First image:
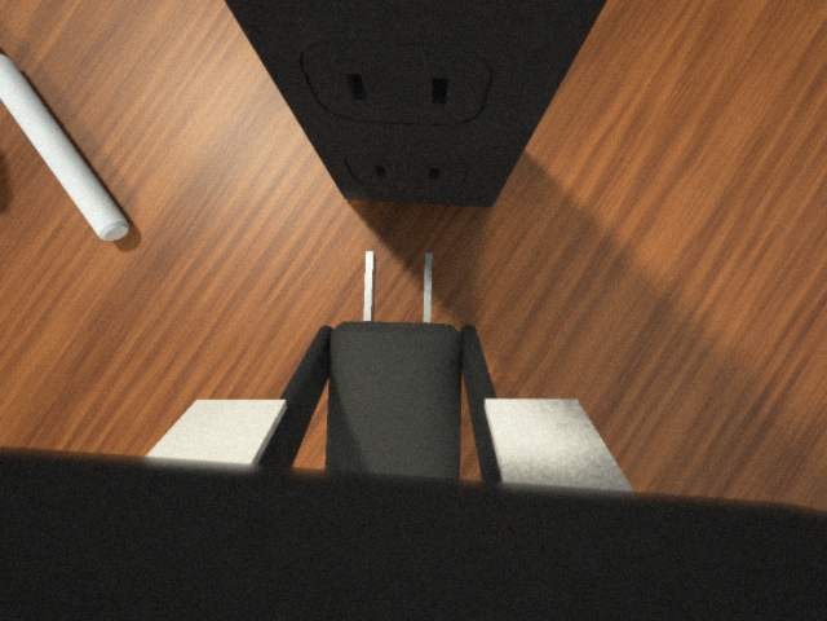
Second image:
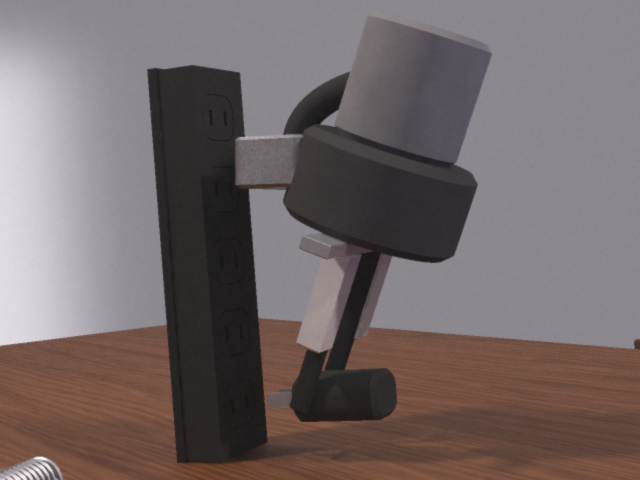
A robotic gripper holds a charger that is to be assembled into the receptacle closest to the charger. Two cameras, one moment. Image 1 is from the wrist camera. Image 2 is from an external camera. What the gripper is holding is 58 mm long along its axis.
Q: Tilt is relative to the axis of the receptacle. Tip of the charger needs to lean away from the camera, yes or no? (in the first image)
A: No
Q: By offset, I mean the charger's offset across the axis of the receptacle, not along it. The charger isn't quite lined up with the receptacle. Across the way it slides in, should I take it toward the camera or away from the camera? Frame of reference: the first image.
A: away
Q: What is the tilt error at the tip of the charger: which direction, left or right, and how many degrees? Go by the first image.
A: Left, 2.0°
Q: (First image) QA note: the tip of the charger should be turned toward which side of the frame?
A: Right
